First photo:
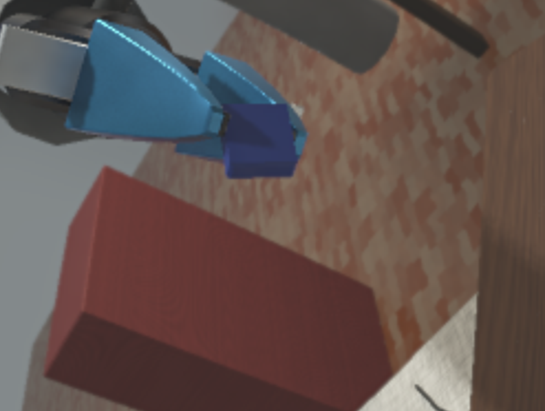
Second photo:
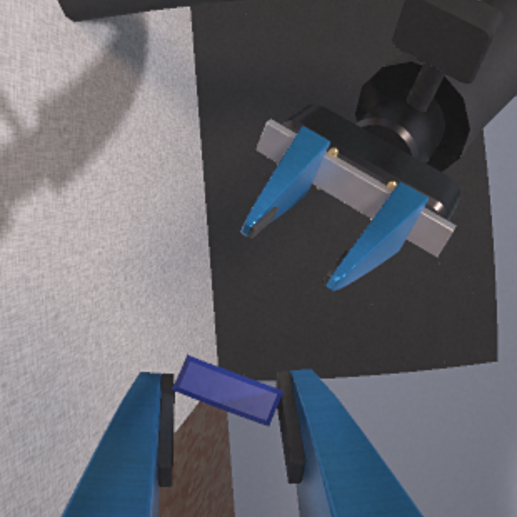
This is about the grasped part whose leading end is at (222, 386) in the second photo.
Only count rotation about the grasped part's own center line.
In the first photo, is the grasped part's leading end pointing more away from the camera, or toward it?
toward

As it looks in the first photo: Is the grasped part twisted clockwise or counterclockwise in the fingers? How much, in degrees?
counterclockwise, 22.5 degrees
